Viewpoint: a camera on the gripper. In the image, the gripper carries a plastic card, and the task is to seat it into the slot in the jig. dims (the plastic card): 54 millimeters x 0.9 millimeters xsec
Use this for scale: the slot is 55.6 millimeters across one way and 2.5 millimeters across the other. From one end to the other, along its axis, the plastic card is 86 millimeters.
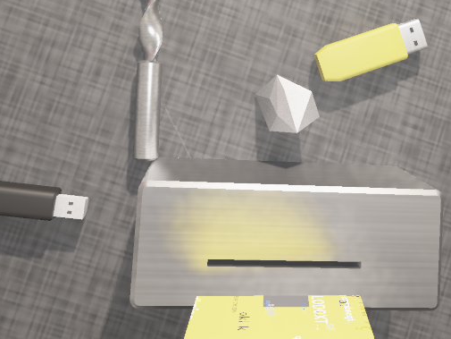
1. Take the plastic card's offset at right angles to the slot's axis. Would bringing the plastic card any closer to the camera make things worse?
No

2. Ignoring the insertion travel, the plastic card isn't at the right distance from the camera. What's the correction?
Bring it closer to the camera.

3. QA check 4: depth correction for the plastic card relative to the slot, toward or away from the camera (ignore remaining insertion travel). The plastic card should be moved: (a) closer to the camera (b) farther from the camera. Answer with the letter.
a

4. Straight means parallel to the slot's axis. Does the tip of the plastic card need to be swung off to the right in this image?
No.

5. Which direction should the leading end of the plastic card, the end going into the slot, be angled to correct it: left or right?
left

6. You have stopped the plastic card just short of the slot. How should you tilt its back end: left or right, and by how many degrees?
Right, 7°

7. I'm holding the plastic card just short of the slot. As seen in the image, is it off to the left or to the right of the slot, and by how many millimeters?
To the left, 5.8 mm

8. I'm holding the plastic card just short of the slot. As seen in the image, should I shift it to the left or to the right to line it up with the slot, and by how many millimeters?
To the right, 5.8 mm

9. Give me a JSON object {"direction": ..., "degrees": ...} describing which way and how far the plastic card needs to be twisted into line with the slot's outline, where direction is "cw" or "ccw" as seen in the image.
{"direction": "cw", "degrees": 4}

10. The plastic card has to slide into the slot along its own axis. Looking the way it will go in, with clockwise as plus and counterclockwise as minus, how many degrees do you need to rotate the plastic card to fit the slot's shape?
+4°
